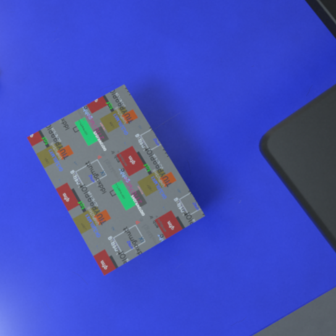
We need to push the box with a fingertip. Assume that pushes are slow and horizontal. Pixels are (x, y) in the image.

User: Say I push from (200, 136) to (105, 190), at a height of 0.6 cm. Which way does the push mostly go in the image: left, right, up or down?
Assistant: left

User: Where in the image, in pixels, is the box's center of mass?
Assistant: (114, 181)

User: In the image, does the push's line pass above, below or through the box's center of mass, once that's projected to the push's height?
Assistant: Through it

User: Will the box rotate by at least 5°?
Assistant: No
